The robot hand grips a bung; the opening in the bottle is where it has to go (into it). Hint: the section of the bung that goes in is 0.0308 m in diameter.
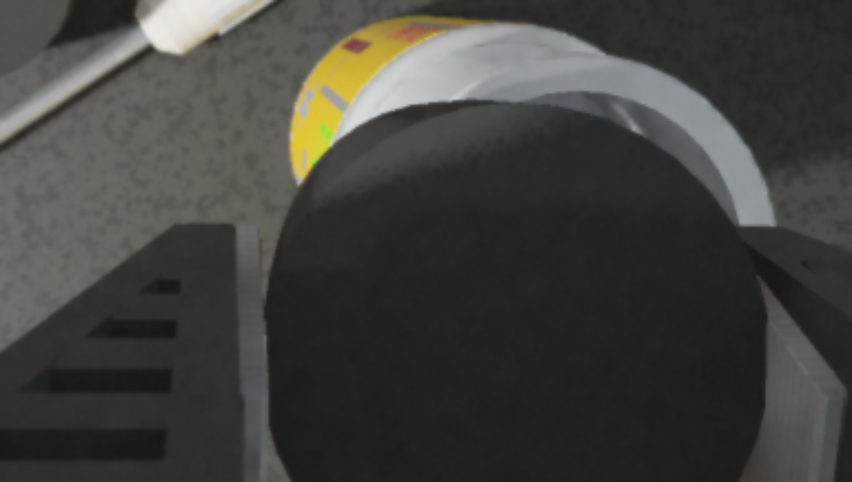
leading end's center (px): (442,266)
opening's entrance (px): (577,256)
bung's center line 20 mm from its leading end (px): (480,314)
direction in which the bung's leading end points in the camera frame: [-0.02, -0.02, 1.00]
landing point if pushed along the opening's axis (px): (422,242)
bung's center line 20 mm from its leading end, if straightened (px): (481,312)
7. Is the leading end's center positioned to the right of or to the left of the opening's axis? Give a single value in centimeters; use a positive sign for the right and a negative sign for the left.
-1.46
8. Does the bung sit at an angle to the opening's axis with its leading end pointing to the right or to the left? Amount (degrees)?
0°
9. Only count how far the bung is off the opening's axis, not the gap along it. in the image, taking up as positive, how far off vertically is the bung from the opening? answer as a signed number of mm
+1.4 mm
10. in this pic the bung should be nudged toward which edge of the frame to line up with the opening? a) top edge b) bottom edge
b
